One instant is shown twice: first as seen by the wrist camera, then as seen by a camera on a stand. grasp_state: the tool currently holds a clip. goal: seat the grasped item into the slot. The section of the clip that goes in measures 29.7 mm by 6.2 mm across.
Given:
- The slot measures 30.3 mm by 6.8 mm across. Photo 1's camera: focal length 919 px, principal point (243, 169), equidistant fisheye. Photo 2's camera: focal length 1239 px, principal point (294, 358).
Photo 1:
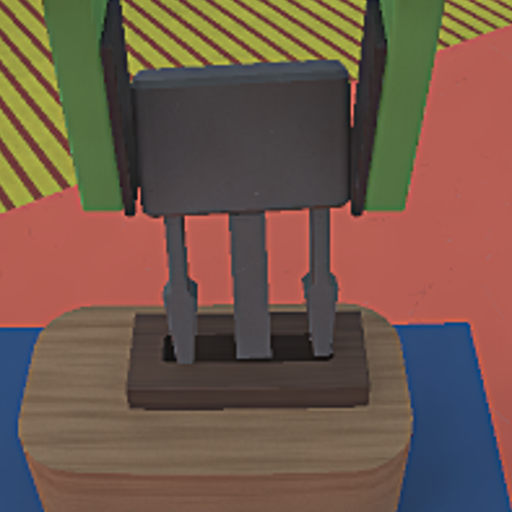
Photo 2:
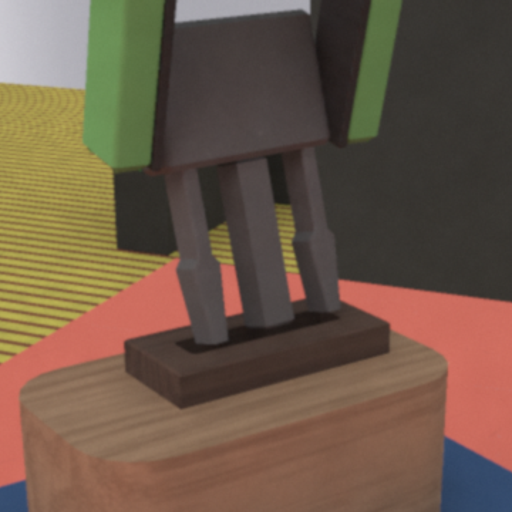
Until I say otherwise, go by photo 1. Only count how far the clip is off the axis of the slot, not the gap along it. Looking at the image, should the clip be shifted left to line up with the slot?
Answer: Yes
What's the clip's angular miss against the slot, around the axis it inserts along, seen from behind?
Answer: 2 degrees counterclockwise
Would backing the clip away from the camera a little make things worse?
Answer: No
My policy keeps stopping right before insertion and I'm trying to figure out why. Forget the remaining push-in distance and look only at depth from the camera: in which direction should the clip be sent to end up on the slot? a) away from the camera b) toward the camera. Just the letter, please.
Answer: a
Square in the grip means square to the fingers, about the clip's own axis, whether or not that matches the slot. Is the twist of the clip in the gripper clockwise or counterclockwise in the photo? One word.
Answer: counterclockwise
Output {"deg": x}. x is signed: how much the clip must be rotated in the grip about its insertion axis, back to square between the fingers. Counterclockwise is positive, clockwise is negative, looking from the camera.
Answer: {"deg": -2}
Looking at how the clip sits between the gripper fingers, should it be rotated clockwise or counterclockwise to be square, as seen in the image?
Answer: Clockwise
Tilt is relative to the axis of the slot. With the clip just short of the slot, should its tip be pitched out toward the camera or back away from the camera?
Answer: Back away from the camera
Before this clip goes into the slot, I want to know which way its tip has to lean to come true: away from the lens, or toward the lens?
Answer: Away from the lens
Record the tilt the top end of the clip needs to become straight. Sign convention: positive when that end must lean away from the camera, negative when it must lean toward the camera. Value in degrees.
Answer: -15°
